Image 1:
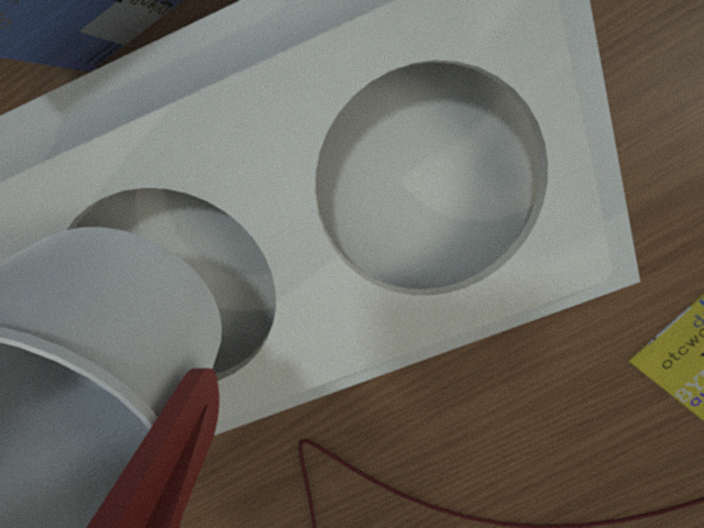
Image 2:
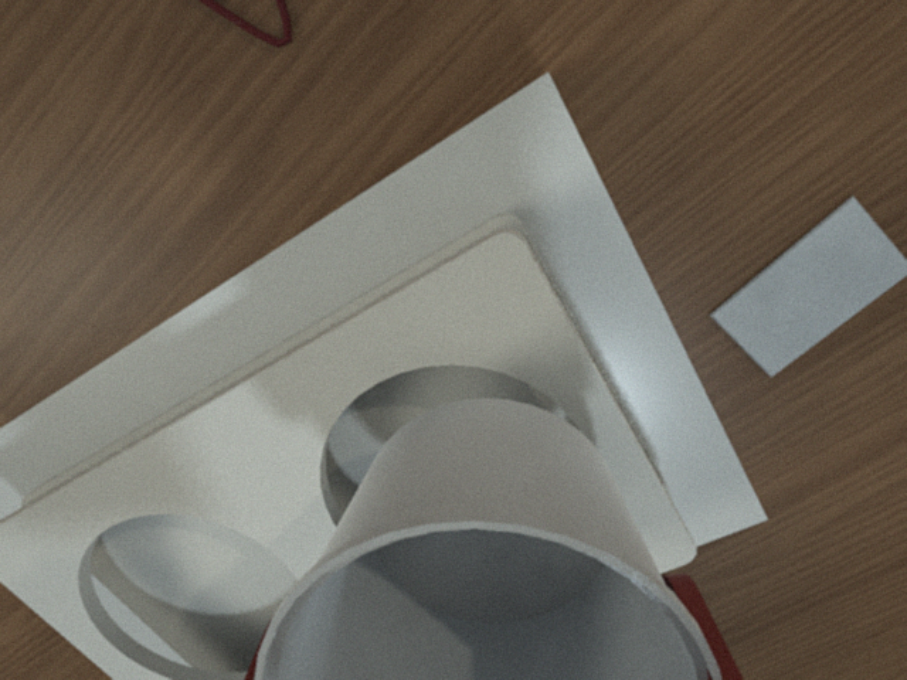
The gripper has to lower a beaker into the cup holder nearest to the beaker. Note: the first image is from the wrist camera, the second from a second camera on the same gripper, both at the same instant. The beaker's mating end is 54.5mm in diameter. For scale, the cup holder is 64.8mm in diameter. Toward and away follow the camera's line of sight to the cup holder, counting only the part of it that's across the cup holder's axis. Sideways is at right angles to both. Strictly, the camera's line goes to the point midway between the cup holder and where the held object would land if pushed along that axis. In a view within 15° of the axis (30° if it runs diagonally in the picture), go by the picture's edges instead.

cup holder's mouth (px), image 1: (167, 296)
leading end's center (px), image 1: (119, 320)
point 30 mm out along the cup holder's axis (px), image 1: (116, 350)
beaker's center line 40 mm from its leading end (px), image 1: (19, 444)
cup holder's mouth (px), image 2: (455, 489)
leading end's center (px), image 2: (489, 518)
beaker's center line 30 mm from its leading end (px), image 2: (485, 630)
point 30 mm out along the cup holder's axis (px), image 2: (446, 593)
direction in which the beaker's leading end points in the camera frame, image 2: [0.08, -0.27, 0.96]
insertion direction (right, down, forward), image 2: [0.06, -0.38, 0.92]
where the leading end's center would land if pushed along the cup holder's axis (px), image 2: (489, 481)
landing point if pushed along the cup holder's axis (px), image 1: (140, 301)

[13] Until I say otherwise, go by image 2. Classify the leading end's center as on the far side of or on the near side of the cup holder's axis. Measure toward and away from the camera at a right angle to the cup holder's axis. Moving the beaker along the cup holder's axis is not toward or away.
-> near side

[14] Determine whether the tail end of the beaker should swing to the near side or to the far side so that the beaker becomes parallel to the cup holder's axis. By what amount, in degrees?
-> far side, 6.6 deg

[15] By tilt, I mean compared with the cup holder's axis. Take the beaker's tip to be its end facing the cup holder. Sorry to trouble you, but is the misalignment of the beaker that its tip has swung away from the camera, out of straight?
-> Yes
